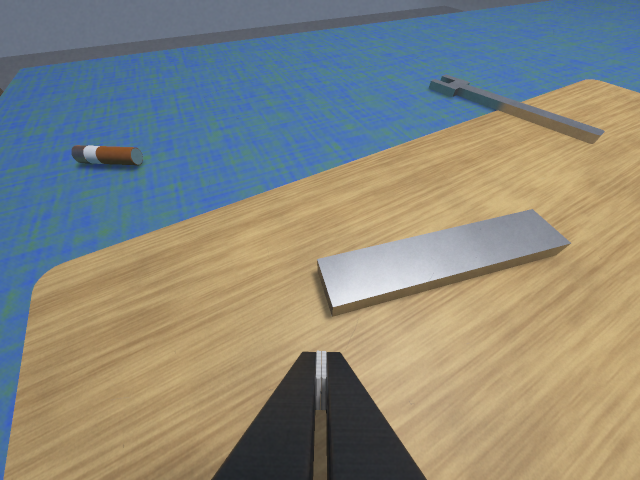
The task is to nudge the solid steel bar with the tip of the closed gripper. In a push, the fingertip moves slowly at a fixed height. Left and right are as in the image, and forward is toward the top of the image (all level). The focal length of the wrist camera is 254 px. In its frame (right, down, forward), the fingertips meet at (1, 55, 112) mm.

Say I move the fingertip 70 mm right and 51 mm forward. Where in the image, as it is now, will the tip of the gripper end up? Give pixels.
(445, 266)

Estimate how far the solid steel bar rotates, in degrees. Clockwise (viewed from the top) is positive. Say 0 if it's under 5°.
9

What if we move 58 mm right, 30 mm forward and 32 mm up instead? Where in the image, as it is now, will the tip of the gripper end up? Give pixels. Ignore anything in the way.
(462, 268)

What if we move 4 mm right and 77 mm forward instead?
(327, 232)

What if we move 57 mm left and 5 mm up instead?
(187, 362)

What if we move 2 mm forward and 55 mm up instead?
(321, 311)

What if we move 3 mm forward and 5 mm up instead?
(321, 354)

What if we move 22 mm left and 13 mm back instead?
(266, 400)
